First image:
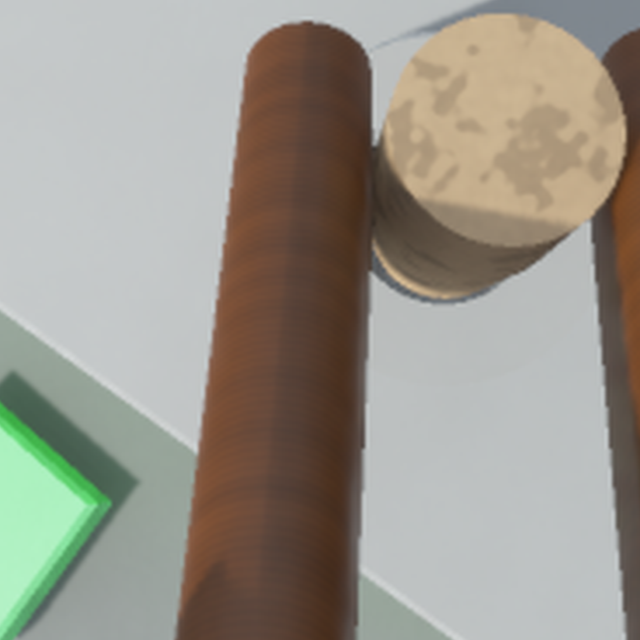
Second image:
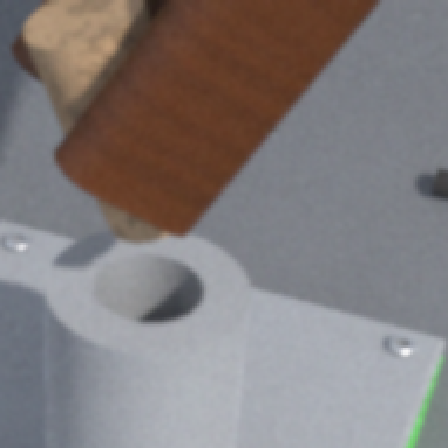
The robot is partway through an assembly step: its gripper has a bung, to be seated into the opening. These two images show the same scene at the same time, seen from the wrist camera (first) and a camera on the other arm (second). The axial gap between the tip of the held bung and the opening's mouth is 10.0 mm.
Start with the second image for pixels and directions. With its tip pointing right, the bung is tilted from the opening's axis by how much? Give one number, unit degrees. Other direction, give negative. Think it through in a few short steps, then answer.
Tip at (152, 217)
20 mm back along its center line: (98, 59)
If it were straight, that would be at (160, 58)
The difference has a component of 62.4 px left
At about 9.7 px/mm, that's 62.4 / 9.7 = 6.4 mm
Its tail end leans asin(6.4 / 20) = 19° that way, so its tip points right
=> +19
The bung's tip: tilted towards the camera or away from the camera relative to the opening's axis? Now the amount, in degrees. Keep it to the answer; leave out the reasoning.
towards, 2°
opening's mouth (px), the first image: (443, 209)
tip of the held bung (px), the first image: (443, 224)
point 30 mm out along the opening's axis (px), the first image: (446, 259)
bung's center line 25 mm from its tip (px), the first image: (508, 128)
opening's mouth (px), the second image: (148, 288)
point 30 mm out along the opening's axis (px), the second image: (160, 58)
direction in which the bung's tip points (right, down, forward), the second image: [0.22, 0.69, 0.69]
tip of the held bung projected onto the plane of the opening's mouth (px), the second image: (148, 288)
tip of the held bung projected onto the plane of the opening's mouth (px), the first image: (442, 210)
